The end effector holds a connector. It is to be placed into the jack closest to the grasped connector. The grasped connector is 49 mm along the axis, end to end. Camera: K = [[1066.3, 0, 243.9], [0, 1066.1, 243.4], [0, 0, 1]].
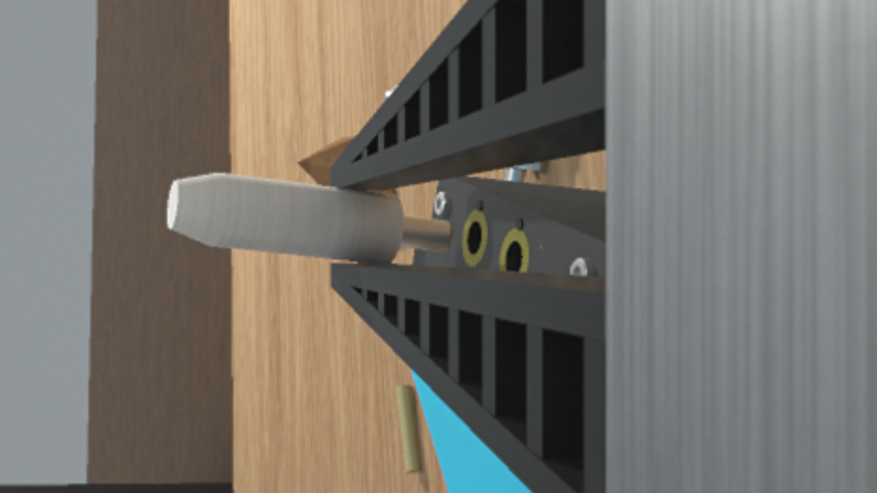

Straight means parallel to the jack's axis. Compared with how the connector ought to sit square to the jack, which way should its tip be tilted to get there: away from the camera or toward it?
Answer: Toward it

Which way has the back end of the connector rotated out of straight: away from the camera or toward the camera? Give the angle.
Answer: Toward the camera, 2°

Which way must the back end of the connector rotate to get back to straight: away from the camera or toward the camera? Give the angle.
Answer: Away from the camera, 2°

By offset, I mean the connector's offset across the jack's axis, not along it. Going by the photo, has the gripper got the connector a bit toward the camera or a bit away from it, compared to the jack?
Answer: A bit toward the camera, 3.6 mm.

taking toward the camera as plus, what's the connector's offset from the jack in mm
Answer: +3.6 mm

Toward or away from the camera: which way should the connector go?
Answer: Away from the camera
